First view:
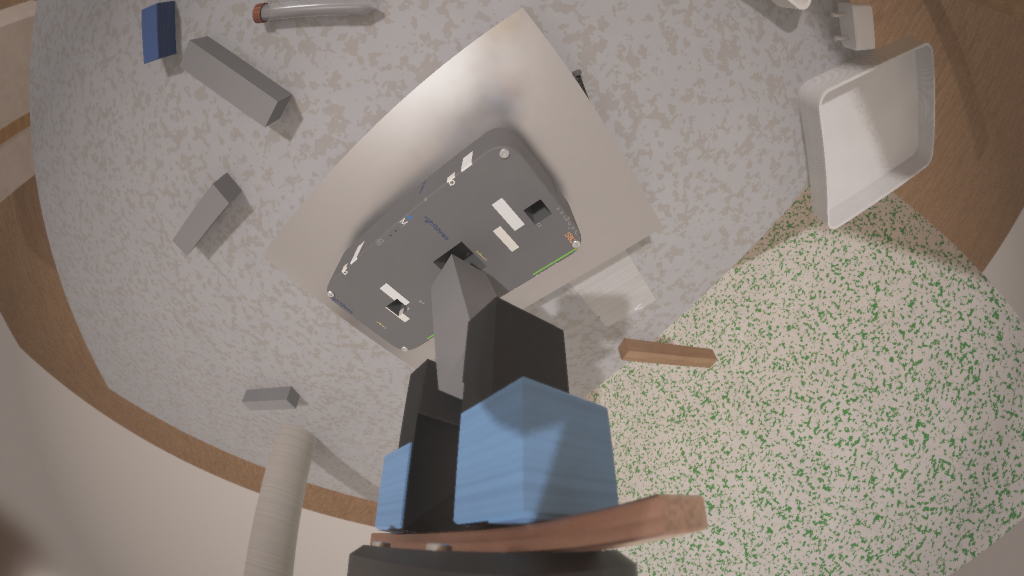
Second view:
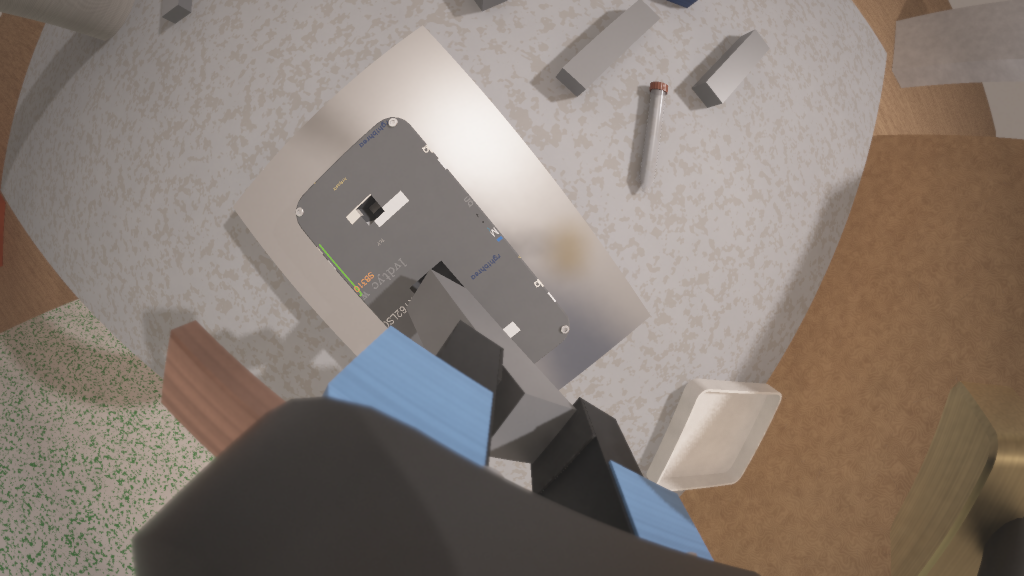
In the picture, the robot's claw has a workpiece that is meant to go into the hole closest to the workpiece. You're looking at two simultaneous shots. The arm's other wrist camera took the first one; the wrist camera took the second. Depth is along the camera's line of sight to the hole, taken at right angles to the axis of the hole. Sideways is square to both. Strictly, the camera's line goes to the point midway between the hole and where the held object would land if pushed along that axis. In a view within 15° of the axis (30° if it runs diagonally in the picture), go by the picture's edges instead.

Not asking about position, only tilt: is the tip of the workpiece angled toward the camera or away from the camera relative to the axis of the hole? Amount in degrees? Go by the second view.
Toward, 2 degrees
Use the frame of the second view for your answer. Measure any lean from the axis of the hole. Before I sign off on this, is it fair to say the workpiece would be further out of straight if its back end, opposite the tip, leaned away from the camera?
Yes
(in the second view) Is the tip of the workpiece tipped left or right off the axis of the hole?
Left
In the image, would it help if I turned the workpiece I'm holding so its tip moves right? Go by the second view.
Yes
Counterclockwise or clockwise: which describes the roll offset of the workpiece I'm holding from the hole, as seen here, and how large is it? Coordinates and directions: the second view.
Counterclockwise, 16°.
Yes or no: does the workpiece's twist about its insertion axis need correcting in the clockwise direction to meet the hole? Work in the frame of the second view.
Yes
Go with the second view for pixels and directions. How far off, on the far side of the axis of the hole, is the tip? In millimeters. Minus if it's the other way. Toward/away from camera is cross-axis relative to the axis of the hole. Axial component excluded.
0.0
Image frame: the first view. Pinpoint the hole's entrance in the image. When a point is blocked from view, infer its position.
(459, 264)
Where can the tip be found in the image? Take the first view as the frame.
(458, 280)
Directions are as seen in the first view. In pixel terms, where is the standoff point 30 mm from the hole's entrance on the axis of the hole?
(456, 301)
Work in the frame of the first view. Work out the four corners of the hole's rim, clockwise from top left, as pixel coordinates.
(432, 262), (461, 241), (486, 266), (458, 285)
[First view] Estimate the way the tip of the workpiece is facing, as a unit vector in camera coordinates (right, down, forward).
[-0.24, -0.35, 0.91]
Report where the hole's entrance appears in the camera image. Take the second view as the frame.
(439, 290)
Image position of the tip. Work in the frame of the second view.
(436, 298)
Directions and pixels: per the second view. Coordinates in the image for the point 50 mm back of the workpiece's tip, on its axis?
(476, 357)
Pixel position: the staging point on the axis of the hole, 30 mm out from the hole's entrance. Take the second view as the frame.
(433, 308)
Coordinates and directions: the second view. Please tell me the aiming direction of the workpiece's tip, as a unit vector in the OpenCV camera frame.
[-0.45, -0.37, 0.81]
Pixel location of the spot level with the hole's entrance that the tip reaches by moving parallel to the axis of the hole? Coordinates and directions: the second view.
(439, 290)
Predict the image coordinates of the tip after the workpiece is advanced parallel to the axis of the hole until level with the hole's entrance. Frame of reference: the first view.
(459, 264)
